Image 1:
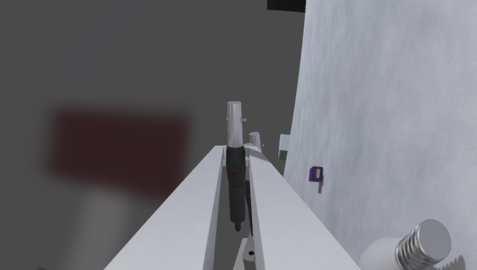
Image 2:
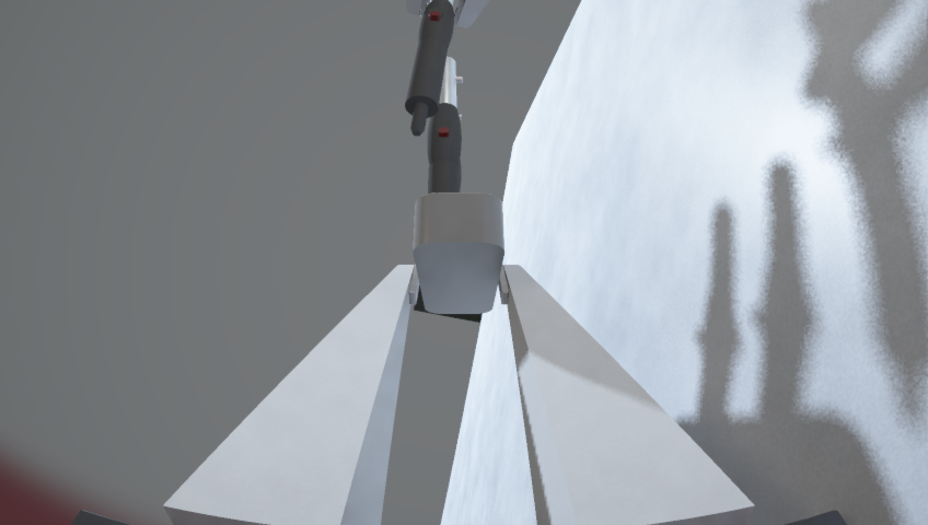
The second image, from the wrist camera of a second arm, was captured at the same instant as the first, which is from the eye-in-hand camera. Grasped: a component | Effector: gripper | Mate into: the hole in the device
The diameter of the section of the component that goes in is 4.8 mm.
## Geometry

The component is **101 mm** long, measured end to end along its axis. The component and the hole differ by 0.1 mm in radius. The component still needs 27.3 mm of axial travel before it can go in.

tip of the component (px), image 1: (238, 230)
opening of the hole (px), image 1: (251, 253)
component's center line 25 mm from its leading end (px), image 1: (237, 204)
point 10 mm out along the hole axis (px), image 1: (250, 245)
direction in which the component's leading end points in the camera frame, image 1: [0.03, 0.94, 0.33]
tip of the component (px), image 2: (416, 133)
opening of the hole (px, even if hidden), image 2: (440, 207)
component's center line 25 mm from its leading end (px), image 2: (426, 81)
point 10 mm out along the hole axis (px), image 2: (440, 179)
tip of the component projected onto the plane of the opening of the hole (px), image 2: (412, 205)
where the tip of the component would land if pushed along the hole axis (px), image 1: (241, 253)

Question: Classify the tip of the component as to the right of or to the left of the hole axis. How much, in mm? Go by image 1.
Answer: left, 8.2 mm

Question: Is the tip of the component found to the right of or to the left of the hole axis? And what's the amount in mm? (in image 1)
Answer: left, 8.2 mm

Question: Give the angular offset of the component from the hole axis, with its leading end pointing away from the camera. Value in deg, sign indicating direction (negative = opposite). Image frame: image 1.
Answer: -1

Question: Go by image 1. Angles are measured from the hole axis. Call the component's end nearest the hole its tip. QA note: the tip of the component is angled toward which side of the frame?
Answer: Left

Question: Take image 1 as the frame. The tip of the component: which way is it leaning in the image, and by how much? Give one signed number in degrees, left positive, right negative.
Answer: 5°

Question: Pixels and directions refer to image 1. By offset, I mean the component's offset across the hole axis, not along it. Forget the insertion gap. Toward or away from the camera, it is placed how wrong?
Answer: Too far away from the camera
